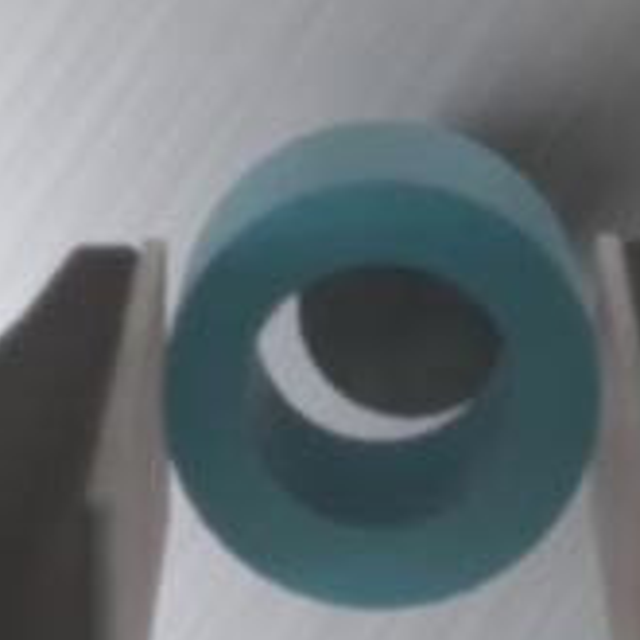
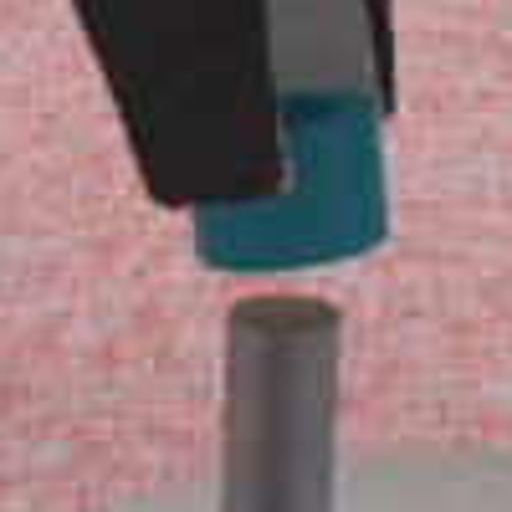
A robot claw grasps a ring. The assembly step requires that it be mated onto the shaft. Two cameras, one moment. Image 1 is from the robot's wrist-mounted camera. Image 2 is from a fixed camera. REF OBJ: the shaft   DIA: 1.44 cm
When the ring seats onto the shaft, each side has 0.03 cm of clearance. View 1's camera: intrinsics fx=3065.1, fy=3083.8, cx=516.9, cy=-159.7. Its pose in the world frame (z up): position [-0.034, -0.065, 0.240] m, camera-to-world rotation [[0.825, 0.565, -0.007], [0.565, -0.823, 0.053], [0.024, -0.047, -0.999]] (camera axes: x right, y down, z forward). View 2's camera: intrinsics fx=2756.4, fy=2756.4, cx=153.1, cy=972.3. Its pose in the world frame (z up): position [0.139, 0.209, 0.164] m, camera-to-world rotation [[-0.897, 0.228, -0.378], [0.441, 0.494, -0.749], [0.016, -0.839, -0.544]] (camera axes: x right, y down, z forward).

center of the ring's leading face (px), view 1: [381, 318]
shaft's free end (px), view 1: [410, 302]
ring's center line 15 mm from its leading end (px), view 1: [381, 392]
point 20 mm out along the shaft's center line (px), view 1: [406, 339]
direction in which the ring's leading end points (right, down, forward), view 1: [-0.04, -0.12, 0.99]
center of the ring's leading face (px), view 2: [292, 244]
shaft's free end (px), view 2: [284, 312]
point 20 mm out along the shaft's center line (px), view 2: [291, 152]
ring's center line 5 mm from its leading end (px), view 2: [288, 204]
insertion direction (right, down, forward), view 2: [-0.02, 0.84, 0.54]
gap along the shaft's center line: 8 mm
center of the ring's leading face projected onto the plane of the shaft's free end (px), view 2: [290, 308]
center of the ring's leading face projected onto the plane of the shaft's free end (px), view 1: [384, 304]

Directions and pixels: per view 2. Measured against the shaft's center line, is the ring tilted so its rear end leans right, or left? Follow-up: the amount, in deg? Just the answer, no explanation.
left, 9°

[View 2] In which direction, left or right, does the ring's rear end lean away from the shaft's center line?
left

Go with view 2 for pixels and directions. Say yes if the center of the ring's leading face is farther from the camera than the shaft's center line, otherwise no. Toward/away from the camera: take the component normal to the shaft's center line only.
yes

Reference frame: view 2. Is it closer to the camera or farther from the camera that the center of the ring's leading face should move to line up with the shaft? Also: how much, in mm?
closer, 2 mm

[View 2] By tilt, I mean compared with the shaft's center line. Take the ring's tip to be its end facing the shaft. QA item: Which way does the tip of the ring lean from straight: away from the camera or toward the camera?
The tip leans 3° toward the camera.

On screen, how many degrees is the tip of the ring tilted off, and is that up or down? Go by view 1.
10°, up

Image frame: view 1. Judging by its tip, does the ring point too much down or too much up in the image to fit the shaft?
up
